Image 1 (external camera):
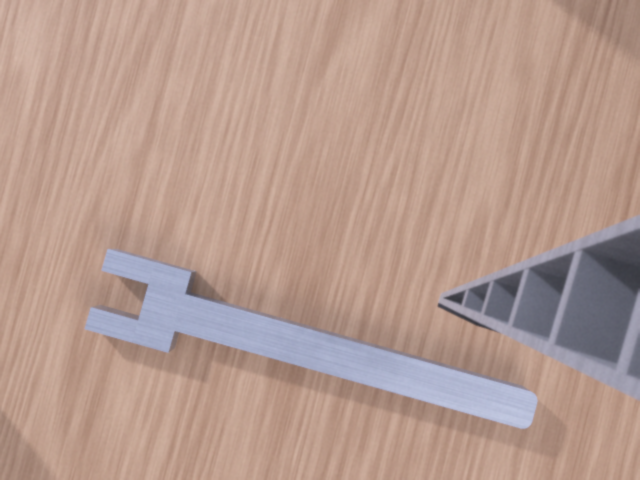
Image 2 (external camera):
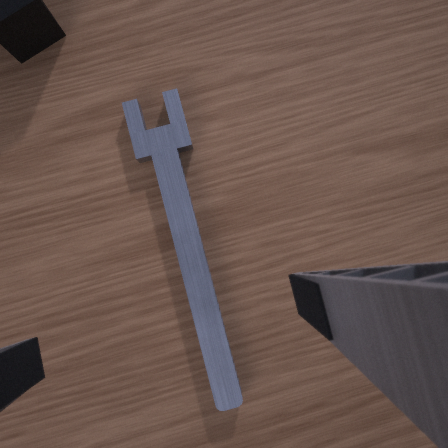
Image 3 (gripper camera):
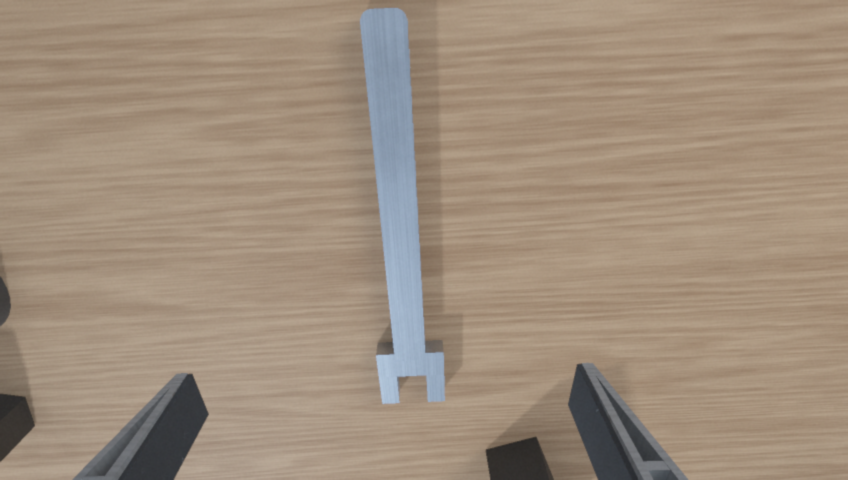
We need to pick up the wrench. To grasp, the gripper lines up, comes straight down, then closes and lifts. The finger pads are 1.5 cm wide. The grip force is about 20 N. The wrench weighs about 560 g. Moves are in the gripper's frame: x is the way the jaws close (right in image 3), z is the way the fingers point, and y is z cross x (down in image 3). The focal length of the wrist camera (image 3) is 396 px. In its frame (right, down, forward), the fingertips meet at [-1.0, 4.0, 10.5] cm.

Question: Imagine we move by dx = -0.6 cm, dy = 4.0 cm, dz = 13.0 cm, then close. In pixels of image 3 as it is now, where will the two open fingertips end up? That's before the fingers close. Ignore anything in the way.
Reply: [314, 264] and [477, 260]

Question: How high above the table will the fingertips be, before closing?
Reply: 0.7 cm

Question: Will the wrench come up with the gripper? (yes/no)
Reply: yes
